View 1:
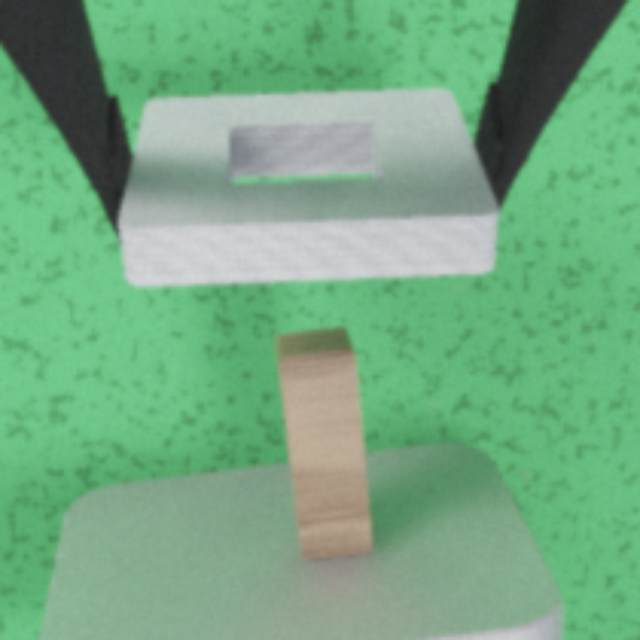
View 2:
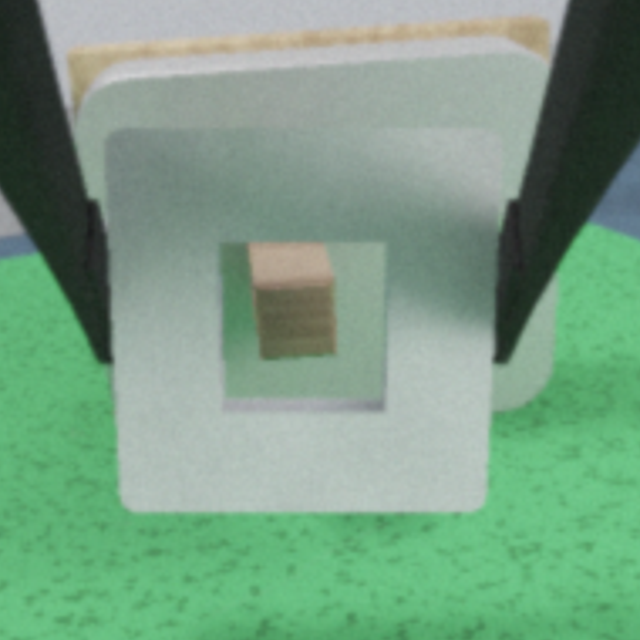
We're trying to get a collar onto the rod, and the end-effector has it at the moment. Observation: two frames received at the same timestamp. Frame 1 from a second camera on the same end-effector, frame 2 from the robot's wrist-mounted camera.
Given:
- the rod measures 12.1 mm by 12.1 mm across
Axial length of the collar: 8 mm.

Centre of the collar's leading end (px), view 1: (304, 204)
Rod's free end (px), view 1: (313, 341)
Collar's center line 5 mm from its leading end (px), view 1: (304, 172)
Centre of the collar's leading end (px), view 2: (303, 320)
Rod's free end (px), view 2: (297, 321)
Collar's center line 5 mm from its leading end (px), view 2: (303, 325)
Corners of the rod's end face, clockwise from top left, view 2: (260, 290), (330, 285), (333, 352), (264, 357)
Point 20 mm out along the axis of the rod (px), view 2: (306, 365)
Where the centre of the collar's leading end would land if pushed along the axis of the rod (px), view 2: (291, 269)
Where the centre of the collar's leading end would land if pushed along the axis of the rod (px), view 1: (320, 359)

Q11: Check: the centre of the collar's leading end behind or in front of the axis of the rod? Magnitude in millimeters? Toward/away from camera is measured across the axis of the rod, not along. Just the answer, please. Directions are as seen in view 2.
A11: 8.1 mm in front

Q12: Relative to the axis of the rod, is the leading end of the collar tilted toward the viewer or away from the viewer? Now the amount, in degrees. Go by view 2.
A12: 10° away

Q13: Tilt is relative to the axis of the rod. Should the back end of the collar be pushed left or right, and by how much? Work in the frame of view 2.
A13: Right, 2°

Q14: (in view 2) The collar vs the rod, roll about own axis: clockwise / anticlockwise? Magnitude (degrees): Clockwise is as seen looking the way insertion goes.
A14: 4° clockwise

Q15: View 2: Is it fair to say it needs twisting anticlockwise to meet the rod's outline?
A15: Yes

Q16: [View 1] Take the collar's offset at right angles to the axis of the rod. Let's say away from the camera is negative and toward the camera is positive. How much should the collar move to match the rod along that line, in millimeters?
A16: -8.1 mm

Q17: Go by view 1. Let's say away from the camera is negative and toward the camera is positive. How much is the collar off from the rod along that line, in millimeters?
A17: +8.1 mm

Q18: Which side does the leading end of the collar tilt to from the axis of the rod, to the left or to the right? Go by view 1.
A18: Left
